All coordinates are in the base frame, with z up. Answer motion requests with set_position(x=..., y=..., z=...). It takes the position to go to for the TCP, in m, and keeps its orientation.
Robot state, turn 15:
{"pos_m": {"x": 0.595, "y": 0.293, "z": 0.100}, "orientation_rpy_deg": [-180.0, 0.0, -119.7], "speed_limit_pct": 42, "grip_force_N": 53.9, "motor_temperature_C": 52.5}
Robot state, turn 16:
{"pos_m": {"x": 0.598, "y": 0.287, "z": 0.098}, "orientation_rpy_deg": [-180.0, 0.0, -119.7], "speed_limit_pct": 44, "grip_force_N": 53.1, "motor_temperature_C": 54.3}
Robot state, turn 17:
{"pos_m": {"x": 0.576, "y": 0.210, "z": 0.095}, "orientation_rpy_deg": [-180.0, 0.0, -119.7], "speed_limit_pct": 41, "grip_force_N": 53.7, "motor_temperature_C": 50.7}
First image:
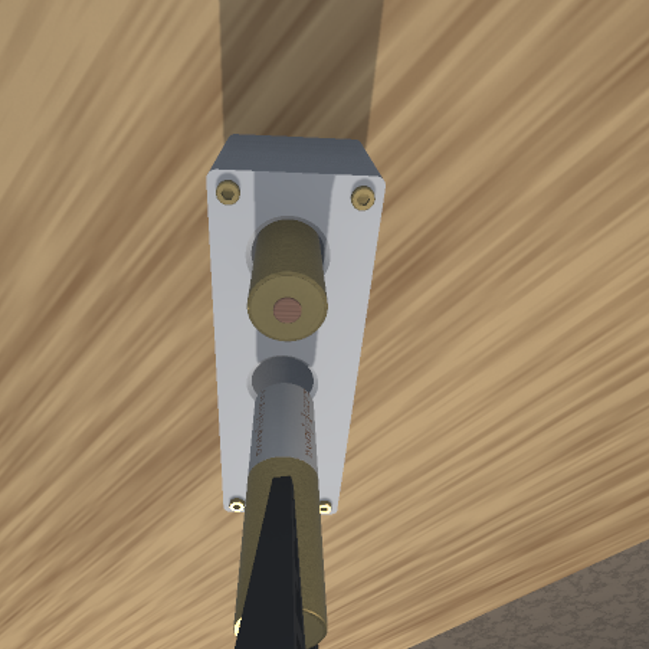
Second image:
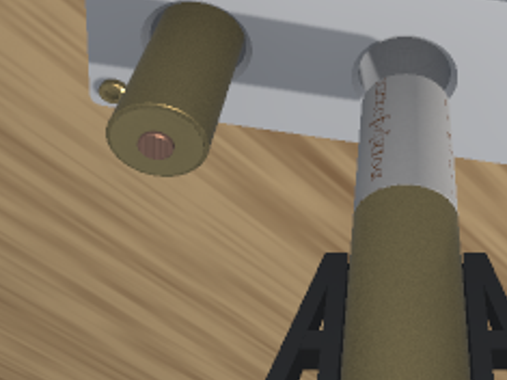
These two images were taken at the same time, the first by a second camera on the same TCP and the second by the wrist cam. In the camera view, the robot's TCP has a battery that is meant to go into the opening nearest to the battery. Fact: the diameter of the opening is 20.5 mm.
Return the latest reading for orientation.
[-180.0, 0.0, -119.7]
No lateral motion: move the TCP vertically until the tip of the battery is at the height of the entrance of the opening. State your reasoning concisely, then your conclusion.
Now at {"x": 0.576, "y": 0.210, "z": 0.095}
Move by {"x": 0.000, "y": 0.000, "z": -0.010}
x: 0.576 + 0.000 = 0.576
y: 0.210 + 0.000 = 0.210
z: 0.095 - 0.010 = 0.085
Final answer: set_position(x=0.576, y=0.210, z=0.085)
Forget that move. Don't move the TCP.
set_position(x=0.576, y=0.210, z=0.095)
